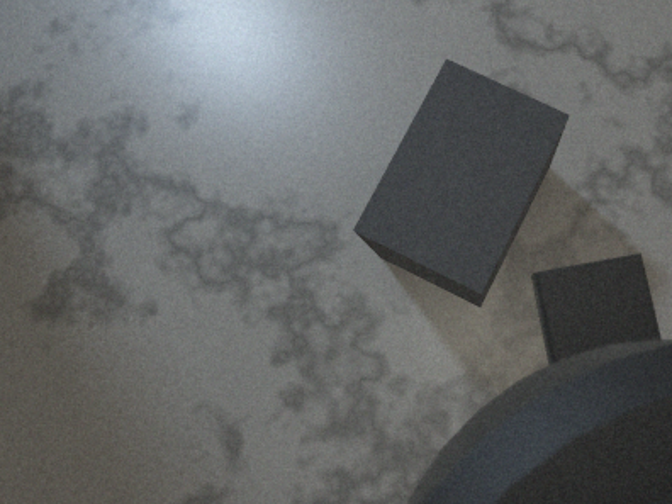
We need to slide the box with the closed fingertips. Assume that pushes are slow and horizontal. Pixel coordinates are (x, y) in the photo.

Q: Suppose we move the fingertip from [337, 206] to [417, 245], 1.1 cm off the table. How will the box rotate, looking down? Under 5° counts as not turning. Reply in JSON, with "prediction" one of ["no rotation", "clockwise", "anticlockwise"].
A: {"prediction": "anticlockwise"}
